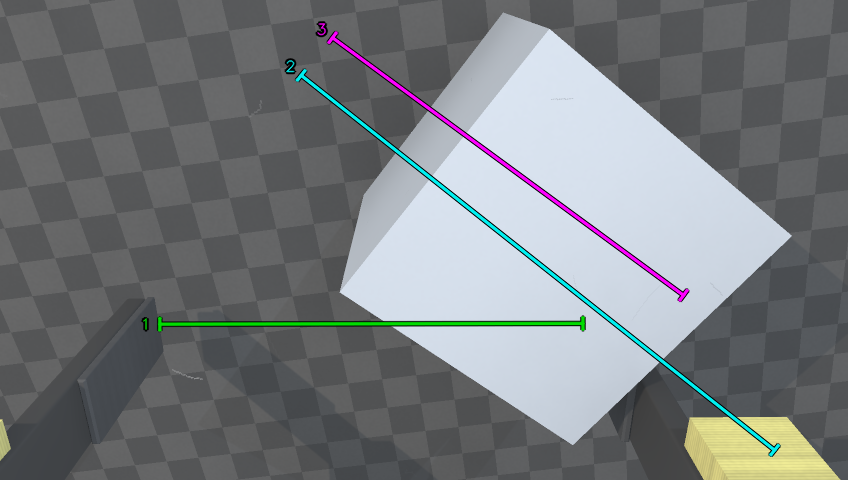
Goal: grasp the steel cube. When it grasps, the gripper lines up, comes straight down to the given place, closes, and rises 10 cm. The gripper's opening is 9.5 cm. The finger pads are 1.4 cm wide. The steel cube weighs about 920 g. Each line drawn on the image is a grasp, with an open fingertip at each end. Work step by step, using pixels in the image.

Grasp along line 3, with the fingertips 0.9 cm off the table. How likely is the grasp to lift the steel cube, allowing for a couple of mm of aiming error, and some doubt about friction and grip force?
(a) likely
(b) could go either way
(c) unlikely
Open fingertips: (332, 37) and (683, 295)
Way in: clear.
The fingers overlap it by 4.0 cm from their tips.
Width at the pads: 4.9 cm
Once gripped, the pads press on it head-on.
Weight: about 920 g
Center of mass: (535, 211), 0.2 cm horizontally from the middle of where it's gripped
The pads can hold that.
Answer: a
